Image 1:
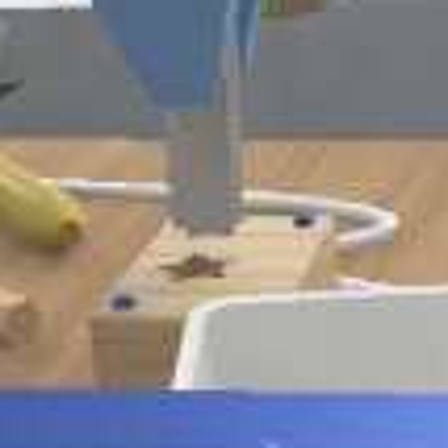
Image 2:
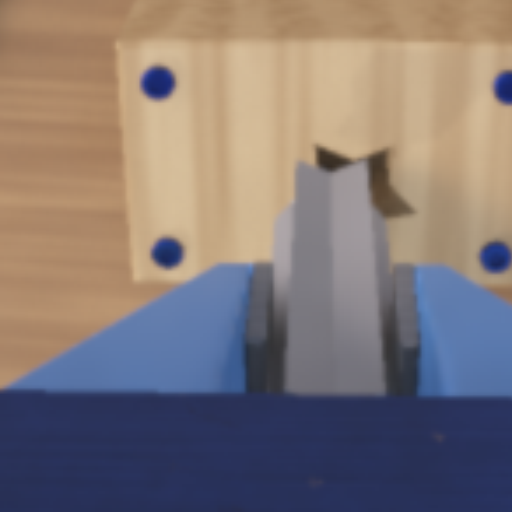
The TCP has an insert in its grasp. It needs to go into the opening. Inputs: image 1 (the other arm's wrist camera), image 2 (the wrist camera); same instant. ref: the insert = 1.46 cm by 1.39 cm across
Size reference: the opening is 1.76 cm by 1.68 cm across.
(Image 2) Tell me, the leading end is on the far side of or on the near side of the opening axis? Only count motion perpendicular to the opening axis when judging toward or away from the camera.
Near side

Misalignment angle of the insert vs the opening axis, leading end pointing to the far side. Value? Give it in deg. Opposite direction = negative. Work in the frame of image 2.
2
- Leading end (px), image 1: [208, 227]
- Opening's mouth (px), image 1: [197, 267]
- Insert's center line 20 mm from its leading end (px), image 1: [203, 130]
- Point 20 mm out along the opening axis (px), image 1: [187, 171]
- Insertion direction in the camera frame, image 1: [0.11, 0.91, 0.40]
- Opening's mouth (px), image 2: [353, 194]
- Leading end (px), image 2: [330, 202]
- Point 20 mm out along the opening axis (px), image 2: [355, 265]
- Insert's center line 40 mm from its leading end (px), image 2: [333, 363]
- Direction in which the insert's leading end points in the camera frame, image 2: [-0.01, -0.54, 0.84]
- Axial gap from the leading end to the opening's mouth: 7.4 mm
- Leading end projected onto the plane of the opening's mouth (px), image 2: [330, 178]
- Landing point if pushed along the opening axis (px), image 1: [211, 262]
